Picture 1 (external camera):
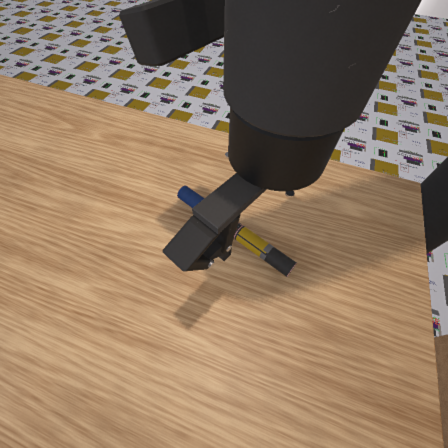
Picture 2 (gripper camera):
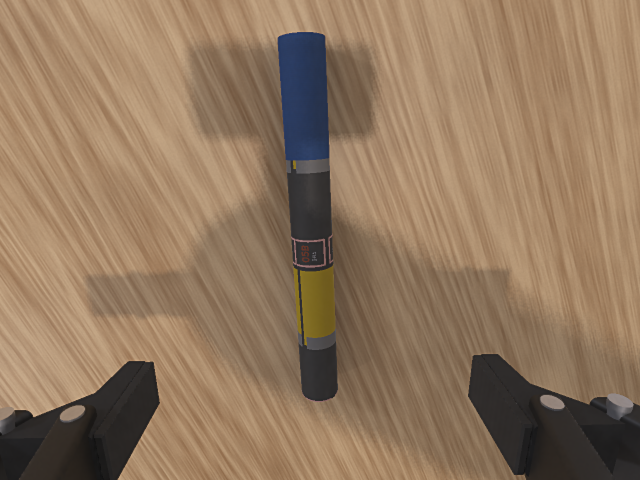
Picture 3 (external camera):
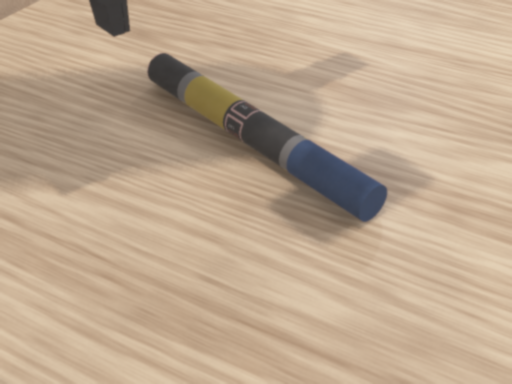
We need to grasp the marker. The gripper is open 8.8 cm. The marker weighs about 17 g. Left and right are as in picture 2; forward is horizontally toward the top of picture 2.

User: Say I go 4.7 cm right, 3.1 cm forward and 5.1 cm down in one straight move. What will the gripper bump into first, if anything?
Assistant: The marker
